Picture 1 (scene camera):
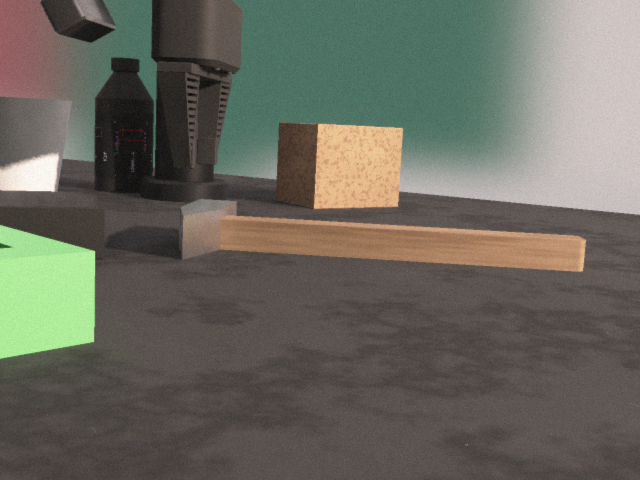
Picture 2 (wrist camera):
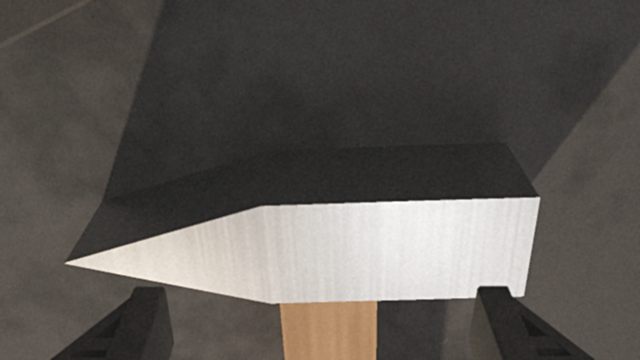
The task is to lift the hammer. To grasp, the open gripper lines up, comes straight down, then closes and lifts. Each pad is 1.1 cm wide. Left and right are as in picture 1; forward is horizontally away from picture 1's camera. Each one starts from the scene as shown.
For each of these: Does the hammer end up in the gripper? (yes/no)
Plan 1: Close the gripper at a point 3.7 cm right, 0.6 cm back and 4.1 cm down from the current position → yes
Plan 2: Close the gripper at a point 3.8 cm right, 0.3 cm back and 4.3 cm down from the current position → yes
